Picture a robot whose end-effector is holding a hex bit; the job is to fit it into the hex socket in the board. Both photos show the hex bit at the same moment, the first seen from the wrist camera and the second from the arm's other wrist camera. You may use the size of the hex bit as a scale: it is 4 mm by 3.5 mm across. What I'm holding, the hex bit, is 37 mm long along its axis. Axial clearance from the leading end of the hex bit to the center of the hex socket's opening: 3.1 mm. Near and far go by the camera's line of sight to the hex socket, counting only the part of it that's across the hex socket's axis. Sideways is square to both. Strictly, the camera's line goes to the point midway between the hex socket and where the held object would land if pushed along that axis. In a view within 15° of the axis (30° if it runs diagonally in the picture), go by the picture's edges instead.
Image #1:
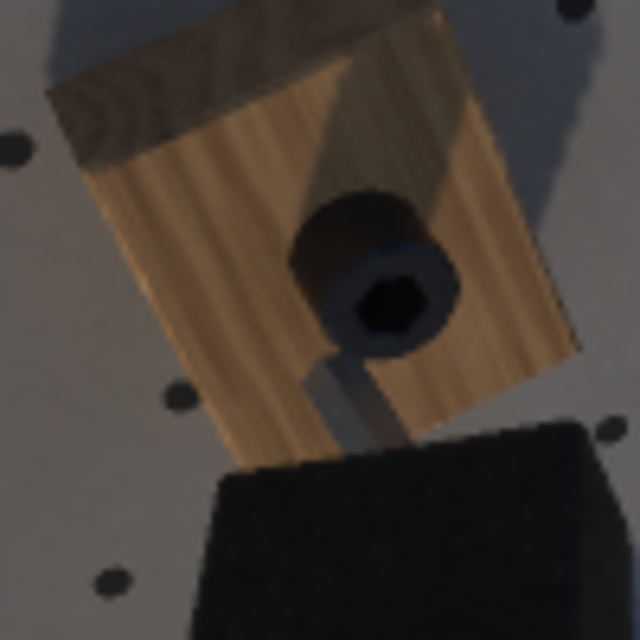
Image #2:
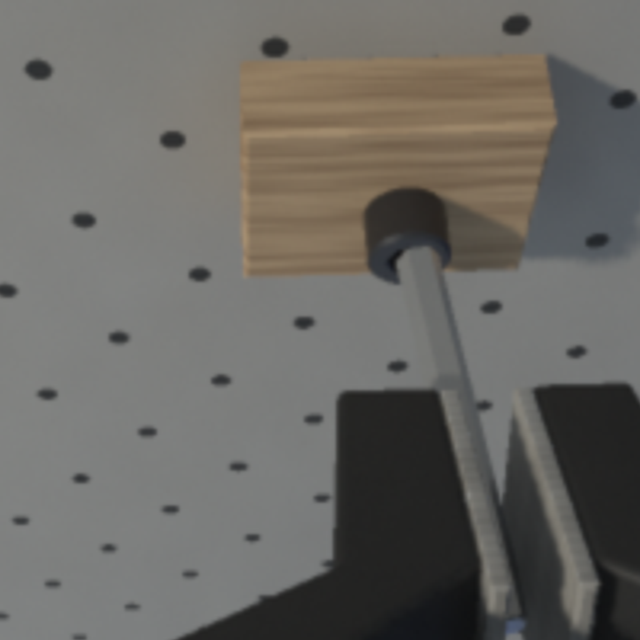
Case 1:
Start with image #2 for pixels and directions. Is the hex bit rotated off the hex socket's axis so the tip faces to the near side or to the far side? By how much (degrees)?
1.5° to the near side
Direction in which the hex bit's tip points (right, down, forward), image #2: [-0.14, -0.87, 0.47]
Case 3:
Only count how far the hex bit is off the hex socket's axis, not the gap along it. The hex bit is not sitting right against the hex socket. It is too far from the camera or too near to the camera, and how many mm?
Too near to the camera, by 4.8 mm.
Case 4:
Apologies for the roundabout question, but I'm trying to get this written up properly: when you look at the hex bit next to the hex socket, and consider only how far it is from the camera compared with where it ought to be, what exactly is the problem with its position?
It's too close to the camera
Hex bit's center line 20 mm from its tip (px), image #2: (462, 443)
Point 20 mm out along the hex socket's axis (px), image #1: (541, 529)
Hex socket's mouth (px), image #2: (409, 262)
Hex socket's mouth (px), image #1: (393, 306)
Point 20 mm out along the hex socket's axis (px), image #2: (429, 441)
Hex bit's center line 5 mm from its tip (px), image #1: (364, 426)
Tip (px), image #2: (417, 257)
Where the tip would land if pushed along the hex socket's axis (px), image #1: (315, 345)
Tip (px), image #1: (335, 378)
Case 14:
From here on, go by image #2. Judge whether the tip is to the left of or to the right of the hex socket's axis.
Right
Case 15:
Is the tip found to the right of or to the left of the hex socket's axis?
Right
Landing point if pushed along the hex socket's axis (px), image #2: (414, 230)
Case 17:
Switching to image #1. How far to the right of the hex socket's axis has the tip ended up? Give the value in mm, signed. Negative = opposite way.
-4.8
